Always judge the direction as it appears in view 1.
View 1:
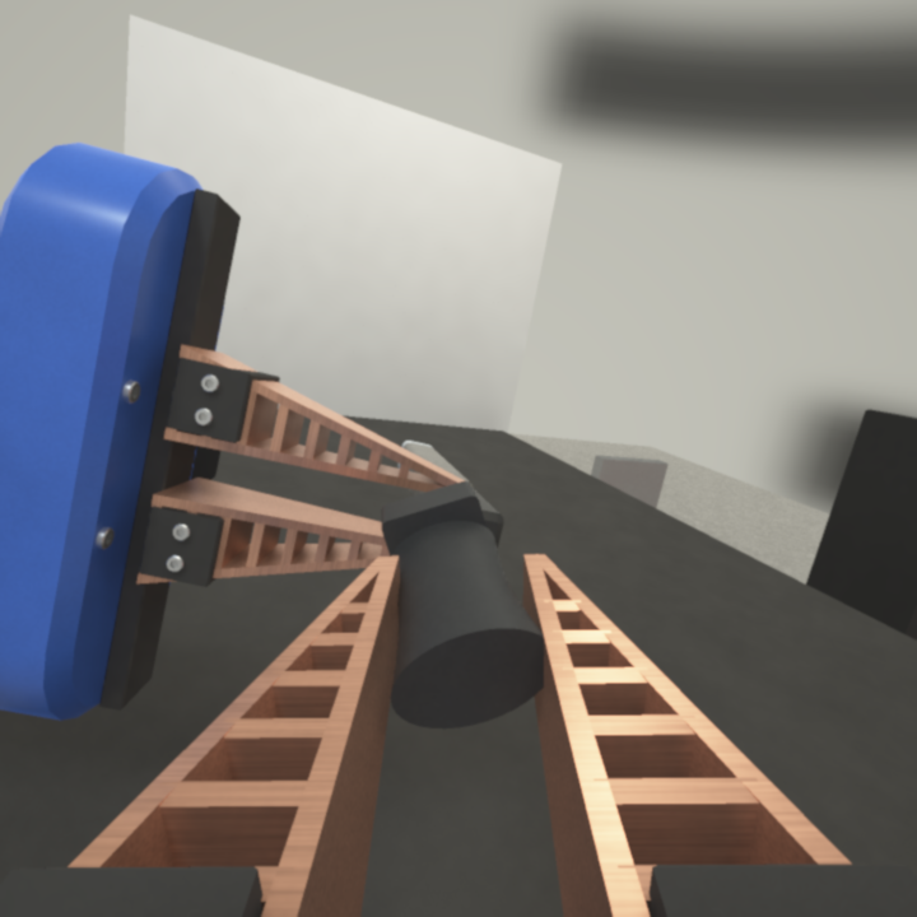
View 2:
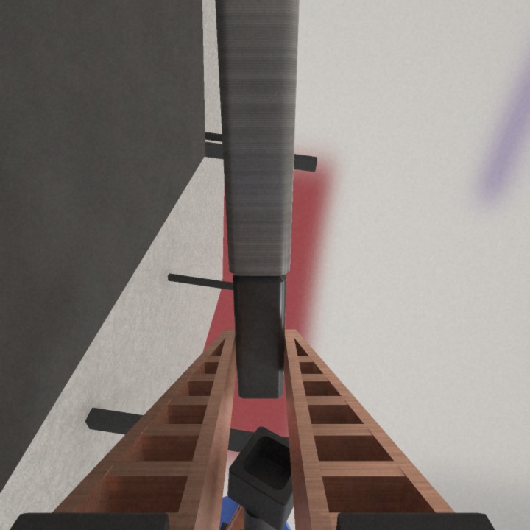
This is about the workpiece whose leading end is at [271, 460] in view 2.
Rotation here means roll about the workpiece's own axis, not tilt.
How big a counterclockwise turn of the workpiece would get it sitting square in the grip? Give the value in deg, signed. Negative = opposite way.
-14.2
